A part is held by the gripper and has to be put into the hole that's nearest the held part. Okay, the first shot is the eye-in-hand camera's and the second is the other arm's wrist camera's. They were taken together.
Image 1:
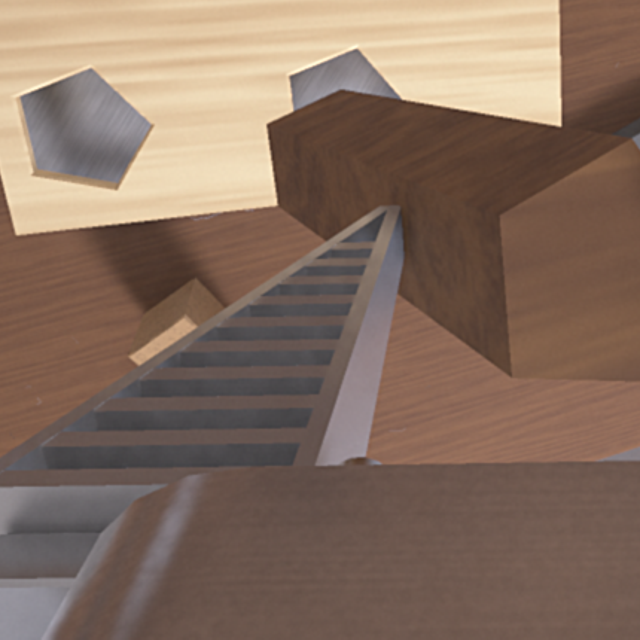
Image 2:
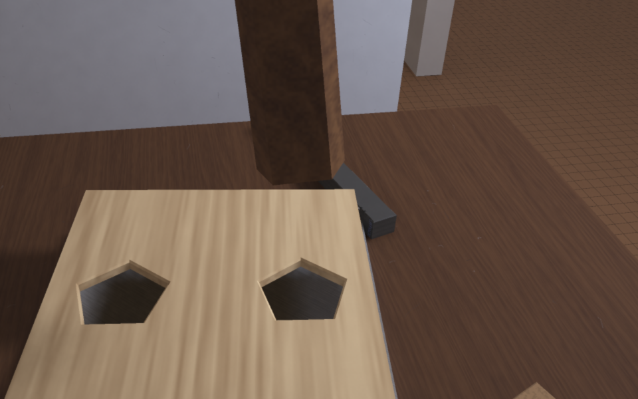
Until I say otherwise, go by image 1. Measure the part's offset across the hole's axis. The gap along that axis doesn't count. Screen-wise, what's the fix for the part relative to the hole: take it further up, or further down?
Take it further down on the screen.

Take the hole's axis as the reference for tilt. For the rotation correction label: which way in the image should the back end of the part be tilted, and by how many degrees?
Left, 15°

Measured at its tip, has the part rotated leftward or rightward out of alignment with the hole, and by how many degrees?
Leftward, 15°

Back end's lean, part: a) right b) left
a

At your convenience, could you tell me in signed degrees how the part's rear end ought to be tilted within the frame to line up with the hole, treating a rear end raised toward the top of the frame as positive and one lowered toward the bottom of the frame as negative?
-7°

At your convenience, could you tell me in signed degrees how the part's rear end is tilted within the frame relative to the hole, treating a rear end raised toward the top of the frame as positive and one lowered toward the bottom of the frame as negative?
+7°

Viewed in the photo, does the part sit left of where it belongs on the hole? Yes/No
Yes
